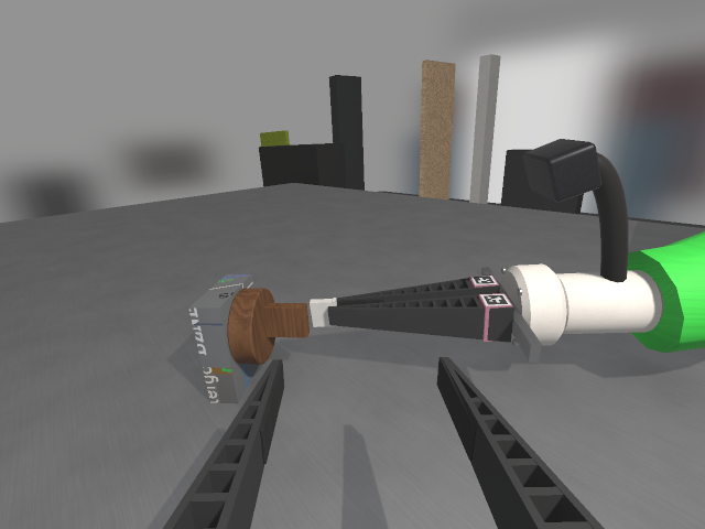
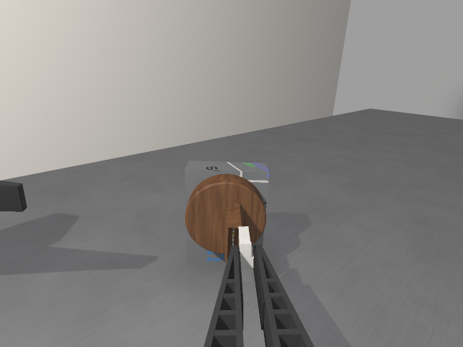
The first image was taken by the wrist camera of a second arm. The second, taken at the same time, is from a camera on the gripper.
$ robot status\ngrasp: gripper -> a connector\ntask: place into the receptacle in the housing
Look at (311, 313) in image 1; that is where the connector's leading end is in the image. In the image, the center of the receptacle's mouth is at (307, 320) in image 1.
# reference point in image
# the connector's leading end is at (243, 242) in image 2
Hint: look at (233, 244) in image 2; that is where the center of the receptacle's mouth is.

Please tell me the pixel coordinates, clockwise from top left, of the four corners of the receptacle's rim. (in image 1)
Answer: (306, 305), (309, 331), (307, 335), (304, 309)
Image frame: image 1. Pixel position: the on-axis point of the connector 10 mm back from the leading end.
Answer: (324, 312)
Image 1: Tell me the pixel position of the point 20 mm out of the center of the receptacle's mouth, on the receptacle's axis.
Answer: (333, 320)
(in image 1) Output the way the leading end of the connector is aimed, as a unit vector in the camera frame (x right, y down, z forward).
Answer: [-0.99, 0.05, 0.14]
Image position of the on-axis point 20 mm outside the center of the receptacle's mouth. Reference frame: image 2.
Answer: (233, 266)
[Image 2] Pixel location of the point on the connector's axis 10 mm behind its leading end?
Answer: (244, 252)
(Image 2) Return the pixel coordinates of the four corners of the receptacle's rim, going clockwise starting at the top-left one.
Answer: (228, 227), (239, 228), (237, 259), (227, 259)
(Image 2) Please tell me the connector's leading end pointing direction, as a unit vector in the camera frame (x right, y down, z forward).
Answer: [-0.01, -0.31, 0.95]
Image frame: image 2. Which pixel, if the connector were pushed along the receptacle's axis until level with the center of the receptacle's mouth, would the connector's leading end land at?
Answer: (243, 240)
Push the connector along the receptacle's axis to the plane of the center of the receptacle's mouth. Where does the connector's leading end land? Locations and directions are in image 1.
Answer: (308, 313)
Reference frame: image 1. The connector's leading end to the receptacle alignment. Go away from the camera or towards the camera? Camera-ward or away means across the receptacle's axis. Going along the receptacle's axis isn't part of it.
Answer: towards
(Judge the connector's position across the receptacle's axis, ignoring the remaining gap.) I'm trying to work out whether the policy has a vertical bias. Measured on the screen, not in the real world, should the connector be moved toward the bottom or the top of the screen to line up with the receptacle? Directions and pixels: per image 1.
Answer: Bottom
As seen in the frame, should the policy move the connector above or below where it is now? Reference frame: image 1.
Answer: Below
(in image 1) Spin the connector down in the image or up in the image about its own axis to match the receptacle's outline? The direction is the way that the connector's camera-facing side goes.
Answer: up
